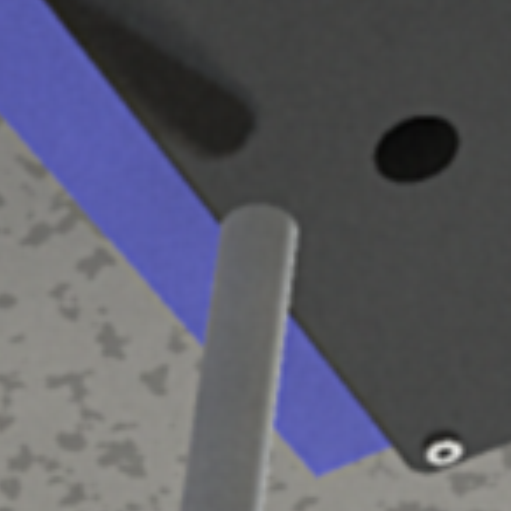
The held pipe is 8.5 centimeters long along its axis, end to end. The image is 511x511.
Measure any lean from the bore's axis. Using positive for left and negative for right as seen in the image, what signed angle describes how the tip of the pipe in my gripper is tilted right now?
-10.2°

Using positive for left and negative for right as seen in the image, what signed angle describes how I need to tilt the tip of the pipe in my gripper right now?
10.2°

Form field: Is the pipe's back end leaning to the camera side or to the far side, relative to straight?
The back end leans 3.6° to the far side.

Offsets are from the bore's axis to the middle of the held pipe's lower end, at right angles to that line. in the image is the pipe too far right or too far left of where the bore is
too far left

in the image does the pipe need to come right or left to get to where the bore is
right
